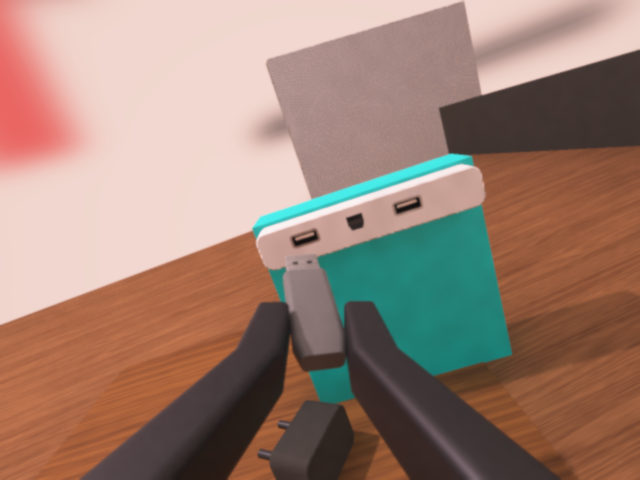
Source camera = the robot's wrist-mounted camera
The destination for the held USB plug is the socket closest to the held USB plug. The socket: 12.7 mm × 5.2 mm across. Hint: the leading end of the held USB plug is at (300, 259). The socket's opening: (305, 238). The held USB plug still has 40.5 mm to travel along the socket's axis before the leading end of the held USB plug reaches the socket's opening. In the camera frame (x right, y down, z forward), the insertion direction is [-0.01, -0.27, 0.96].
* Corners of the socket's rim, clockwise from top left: (291, 237), (315, 229), (318, 239), (294, 247)
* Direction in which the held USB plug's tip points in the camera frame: [-0.17, -0.49, 0.86]
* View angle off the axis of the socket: 15.8 degrees
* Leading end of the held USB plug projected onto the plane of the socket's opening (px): (303, 232)
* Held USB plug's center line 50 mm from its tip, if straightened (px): (292, 323)
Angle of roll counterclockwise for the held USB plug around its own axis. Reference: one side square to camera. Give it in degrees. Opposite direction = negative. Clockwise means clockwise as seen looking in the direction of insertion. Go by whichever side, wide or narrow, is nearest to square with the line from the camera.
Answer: -10.0
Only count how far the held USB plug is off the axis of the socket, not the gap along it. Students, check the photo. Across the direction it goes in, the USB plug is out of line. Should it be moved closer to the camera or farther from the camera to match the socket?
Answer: Farther
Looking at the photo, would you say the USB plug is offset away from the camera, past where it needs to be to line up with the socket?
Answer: No
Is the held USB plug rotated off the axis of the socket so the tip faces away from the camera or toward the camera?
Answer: Toward
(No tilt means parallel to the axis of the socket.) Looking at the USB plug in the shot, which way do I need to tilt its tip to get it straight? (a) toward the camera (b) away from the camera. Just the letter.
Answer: b
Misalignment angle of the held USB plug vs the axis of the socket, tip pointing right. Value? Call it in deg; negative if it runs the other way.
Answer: -10.5
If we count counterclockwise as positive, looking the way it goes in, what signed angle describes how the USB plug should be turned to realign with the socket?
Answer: 18.0°
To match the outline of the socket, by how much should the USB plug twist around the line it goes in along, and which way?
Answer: Anticlockwise, 18.0°.
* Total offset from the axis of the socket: 2.9 mm
